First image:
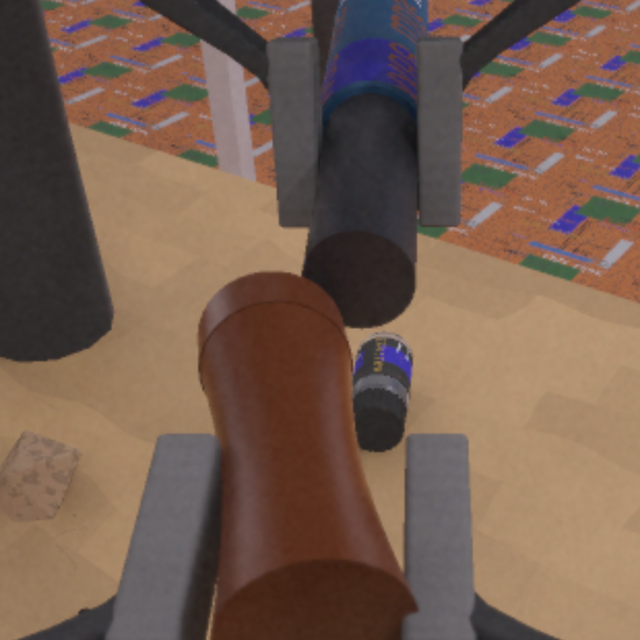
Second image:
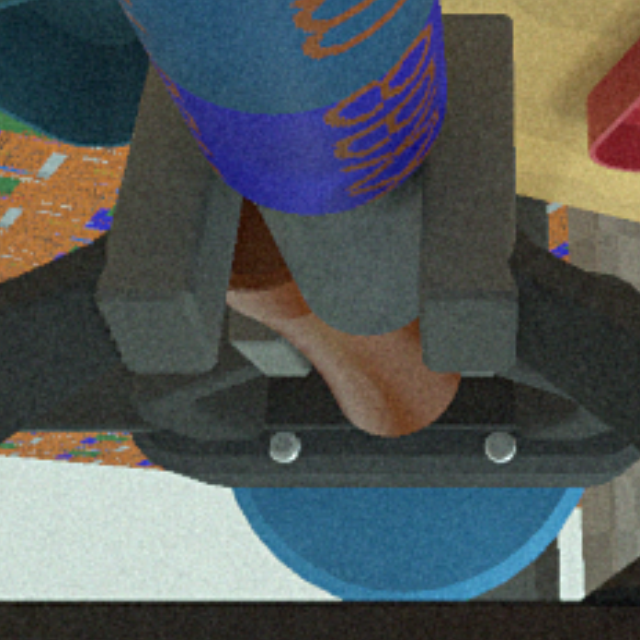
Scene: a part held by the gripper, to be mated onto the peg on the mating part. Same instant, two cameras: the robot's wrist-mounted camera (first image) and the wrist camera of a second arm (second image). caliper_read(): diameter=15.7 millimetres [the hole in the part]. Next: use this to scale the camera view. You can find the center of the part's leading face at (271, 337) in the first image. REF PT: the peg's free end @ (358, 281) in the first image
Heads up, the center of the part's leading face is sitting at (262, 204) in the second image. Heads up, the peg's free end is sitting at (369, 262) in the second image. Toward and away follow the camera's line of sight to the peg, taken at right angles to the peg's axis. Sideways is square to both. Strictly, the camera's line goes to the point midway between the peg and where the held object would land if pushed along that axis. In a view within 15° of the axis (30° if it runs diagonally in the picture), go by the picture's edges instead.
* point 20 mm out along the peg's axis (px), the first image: (349, 380)
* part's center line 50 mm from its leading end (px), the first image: (312, 608)
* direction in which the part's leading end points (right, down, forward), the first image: [-0.19, -0.61, 0.77]
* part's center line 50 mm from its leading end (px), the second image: (390, 360)
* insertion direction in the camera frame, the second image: [0.00, -0.44, -0.90]
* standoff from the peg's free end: 2 mm
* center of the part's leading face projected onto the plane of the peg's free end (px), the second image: (258, 196)
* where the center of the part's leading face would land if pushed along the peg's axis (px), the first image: (273, 326)
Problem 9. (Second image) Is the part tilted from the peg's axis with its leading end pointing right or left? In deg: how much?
left, 8 degrees
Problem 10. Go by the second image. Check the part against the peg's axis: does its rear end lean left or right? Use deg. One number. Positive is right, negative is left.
+8
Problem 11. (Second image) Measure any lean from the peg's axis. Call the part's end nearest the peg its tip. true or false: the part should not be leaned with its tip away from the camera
true
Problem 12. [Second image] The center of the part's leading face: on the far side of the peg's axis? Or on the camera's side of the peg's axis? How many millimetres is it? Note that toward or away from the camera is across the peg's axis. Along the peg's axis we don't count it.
far side, 11 mm
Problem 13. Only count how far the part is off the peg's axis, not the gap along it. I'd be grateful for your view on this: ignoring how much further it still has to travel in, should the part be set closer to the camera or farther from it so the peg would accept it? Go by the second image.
closer
